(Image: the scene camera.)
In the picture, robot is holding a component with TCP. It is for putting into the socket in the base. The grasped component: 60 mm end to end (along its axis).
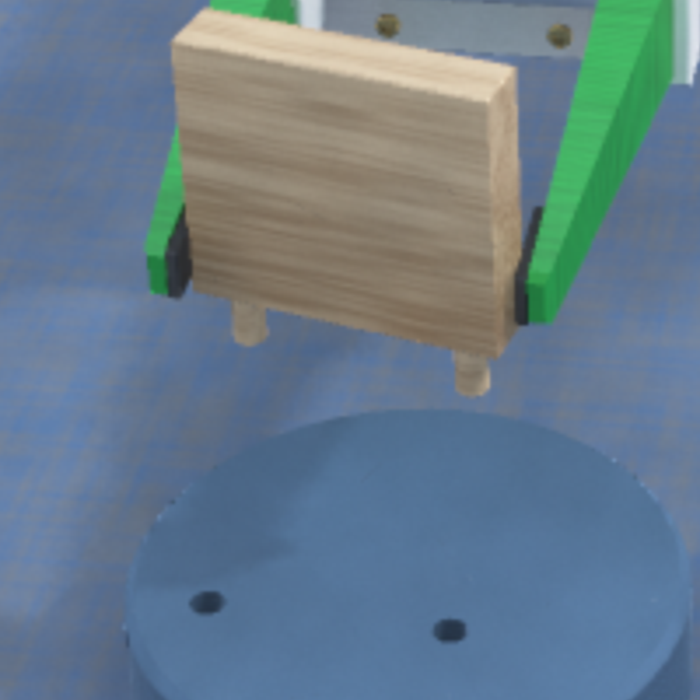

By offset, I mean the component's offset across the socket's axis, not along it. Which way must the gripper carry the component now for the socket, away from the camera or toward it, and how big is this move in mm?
Toward the camera, 27.5 mm.
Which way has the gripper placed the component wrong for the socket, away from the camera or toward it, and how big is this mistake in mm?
Away from the camera, 27.5 mm.
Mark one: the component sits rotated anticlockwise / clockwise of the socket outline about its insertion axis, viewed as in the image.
clockwise
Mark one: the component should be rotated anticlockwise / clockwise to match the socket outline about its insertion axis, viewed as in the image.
anticlockwise
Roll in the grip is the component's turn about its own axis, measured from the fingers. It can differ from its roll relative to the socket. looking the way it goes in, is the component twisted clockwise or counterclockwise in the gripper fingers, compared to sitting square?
clockwise
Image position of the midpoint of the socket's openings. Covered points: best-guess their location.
[328, 616]
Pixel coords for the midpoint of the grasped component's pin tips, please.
[360, 363]
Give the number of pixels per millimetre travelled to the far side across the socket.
4.0
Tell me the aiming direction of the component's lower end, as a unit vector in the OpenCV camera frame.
[0.03, 0.89, 0.45]
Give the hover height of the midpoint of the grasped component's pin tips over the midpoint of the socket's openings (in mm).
29.5
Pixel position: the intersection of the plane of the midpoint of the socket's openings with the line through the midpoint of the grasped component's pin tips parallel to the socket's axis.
[368, 508]
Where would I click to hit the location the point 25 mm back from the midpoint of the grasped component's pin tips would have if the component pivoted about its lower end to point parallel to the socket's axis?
[353, 235]
